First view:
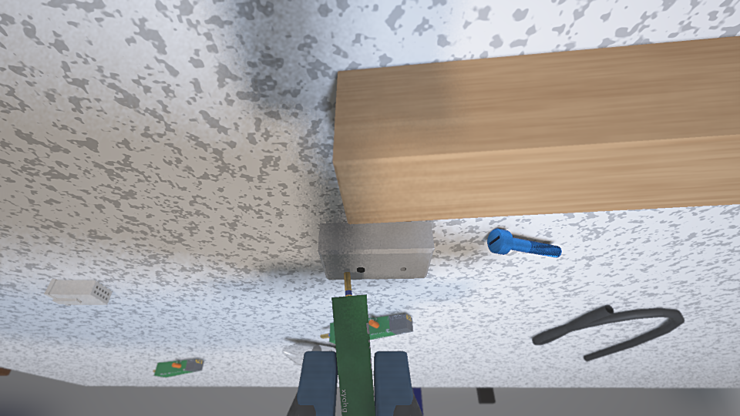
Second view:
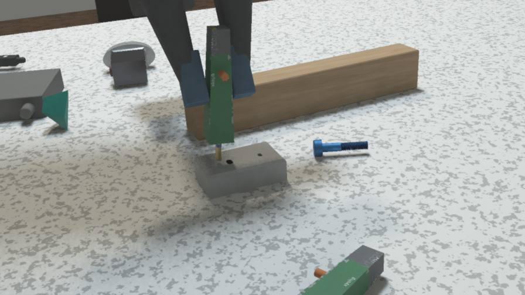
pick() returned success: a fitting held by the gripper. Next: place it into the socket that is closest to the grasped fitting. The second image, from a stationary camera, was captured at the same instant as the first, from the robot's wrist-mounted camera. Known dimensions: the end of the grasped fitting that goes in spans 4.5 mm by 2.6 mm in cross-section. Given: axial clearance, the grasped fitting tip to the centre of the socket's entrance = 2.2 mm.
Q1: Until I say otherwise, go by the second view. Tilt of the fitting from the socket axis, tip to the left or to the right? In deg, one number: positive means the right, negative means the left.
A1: -5
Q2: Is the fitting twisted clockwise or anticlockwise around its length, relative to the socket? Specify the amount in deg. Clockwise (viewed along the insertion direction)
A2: Hard to tell from this view: probably between 38° clockwise and 5° anticlockwise. I'd look again from closer, or from another side.
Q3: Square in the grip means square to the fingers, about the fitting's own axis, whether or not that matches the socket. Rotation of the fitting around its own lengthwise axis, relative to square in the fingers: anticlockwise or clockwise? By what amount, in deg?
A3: Unclear from this view: probably between 39° clockwise and 4° anticlockwise. A closer look or another angle would help.
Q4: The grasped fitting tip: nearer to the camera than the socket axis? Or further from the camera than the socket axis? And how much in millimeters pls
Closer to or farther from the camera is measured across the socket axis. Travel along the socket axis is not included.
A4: 0 mm
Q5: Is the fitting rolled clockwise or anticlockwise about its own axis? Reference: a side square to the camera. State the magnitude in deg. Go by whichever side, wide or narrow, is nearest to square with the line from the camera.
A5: Can't tell exactly from this view: somewhere between 4° clockwise and 47° anticlockwise. I'd look again from closer, or from another side.
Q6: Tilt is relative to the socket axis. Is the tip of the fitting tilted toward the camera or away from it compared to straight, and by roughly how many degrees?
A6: Toward the camera, 2°
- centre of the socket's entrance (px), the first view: (360, 269)
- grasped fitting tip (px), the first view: (346, 274)
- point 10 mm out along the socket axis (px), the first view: (360, 294)
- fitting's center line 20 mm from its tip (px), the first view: (351, 327)
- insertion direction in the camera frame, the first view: [0.00, -0.83, 0.56]
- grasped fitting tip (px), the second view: (218, 159)
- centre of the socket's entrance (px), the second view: (229, 161)
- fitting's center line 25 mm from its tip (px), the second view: (218, 112)
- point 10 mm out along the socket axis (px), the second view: (227, 143)
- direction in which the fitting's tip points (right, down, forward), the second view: [-0.03, 0.92, 0.39]
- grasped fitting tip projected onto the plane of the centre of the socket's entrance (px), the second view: (218, 163)
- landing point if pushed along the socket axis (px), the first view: (347, 269)
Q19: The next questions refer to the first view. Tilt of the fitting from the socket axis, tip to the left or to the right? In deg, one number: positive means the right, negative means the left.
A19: -6
